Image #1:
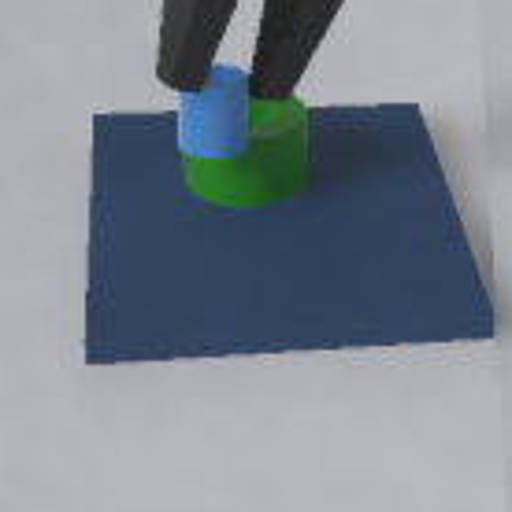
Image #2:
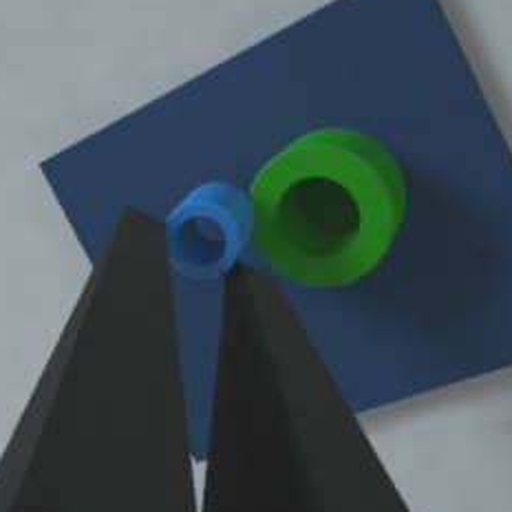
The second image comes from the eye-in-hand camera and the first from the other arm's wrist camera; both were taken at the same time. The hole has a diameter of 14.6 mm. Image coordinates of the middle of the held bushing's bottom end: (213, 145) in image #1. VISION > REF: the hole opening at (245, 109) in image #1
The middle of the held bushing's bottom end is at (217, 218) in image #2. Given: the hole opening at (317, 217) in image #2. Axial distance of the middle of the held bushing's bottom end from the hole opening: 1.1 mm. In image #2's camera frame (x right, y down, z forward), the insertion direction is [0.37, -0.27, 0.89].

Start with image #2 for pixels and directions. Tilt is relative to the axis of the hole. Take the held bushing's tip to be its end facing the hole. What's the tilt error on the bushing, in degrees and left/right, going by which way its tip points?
8° left
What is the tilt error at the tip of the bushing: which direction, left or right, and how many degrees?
Left, 8°
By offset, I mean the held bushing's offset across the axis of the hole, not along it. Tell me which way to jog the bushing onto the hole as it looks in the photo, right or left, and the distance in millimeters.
Right, 17.8 millimeters
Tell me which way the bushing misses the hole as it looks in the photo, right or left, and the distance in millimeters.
Left, 17.8 millimeters
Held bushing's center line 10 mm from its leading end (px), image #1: (213, 97)
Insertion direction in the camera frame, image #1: [-0.06, 0.84, 0.53]
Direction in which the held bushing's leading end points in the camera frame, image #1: [-0.08, 0.91, 0.41]
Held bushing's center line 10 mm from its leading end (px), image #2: (206, 233)
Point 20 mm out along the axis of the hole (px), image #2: (289, 252)
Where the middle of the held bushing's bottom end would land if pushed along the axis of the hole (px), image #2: (219, 216)
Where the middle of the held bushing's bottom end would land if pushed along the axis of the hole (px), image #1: (213, 150)
